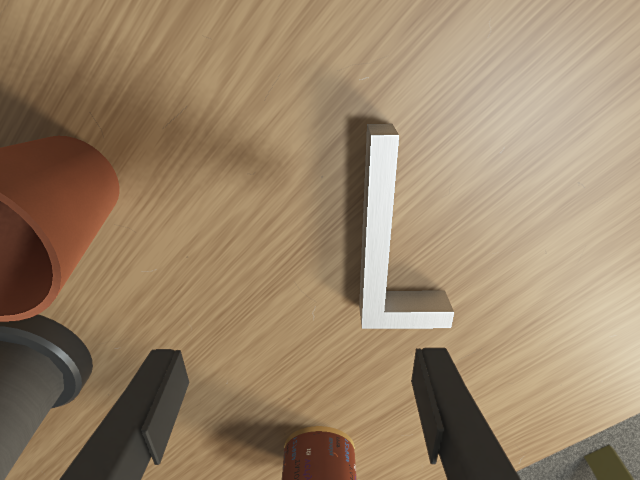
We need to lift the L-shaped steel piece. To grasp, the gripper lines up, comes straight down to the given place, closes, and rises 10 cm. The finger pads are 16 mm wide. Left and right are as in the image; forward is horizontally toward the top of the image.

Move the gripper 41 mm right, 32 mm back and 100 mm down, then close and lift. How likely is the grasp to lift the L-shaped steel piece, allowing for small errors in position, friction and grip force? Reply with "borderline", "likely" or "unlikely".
unlikely
